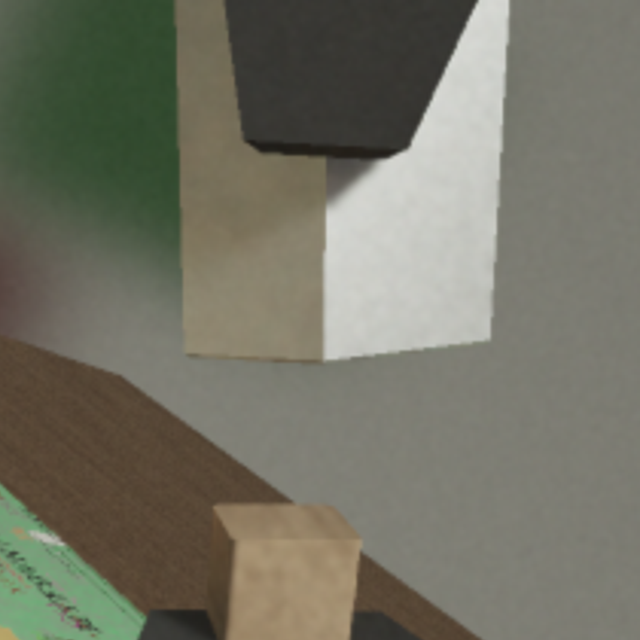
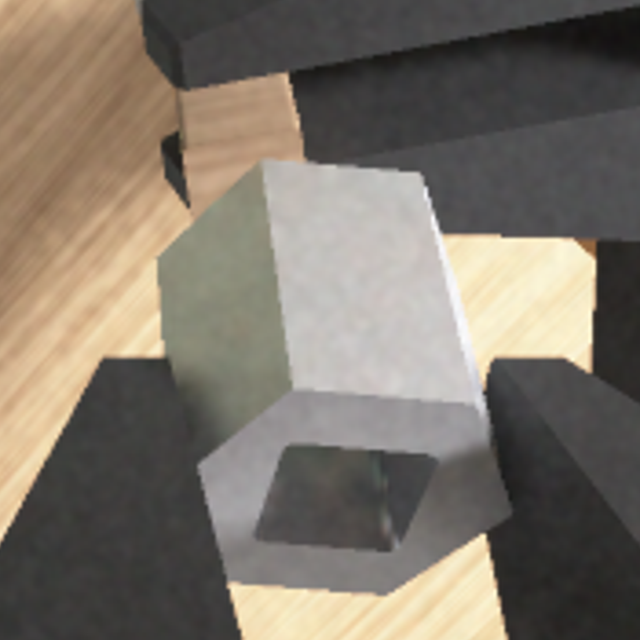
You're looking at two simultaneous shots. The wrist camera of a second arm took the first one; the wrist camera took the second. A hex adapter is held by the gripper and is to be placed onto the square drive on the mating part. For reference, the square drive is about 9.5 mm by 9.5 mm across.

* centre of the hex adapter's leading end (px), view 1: [338, 339]
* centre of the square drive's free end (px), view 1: [284, 521]
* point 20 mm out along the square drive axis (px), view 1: [312, 244]
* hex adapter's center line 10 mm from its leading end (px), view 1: [340, 186]
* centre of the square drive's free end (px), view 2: [247, 187]
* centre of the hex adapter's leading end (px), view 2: [306, 267]
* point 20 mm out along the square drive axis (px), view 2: [276, 342]
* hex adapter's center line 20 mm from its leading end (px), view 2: [338, 470]
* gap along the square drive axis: 1.40 cm
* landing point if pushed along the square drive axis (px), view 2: [283, 163]
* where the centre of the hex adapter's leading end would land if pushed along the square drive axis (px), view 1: [316, 533]

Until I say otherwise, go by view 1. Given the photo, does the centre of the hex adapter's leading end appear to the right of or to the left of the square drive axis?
right

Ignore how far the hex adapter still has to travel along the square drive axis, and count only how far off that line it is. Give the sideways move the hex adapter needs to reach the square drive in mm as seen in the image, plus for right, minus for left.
-2.4 mm

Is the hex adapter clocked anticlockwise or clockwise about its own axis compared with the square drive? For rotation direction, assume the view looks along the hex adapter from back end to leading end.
clockwise

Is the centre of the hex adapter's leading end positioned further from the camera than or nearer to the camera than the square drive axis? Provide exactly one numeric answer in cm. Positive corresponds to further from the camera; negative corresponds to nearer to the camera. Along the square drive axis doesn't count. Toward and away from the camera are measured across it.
-0.26

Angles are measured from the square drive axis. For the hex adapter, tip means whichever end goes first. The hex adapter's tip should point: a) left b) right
a

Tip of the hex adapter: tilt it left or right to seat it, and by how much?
Left by 5°
